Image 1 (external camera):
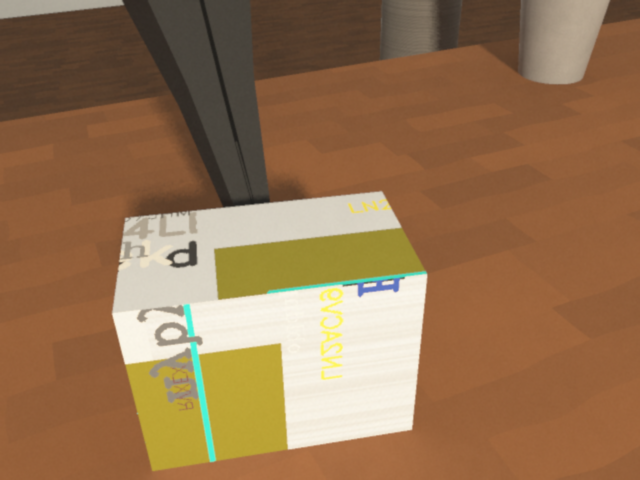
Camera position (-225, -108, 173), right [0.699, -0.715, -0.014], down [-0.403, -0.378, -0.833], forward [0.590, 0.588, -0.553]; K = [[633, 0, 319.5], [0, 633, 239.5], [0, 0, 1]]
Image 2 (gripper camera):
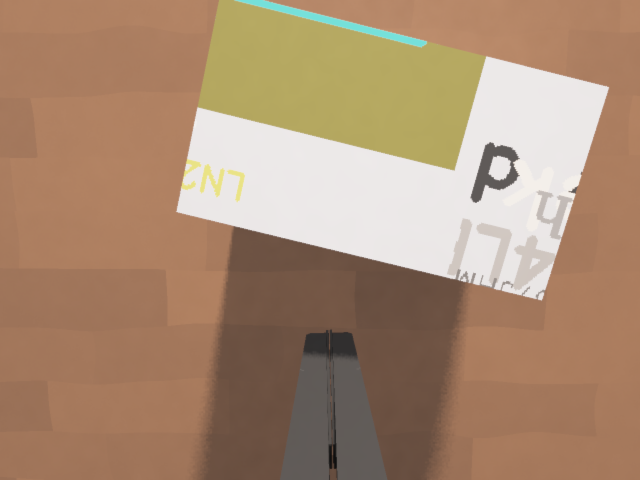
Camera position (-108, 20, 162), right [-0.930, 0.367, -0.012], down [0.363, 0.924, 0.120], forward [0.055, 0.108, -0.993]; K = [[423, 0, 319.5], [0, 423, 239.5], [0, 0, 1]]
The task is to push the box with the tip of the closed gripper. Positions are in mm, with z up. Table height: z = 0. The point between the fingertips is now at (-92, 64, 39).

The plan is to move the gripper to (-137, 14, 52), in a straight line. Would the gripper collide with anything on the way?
Yes

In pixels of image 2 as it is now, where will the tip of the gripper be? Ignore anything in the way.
(422, 123)

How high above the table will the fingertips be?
52 mm

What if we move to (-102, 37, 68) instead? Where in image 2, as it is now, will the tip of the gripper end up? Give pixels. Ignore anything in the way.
(329, 268)

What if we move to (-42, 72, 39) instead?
(190, 425)
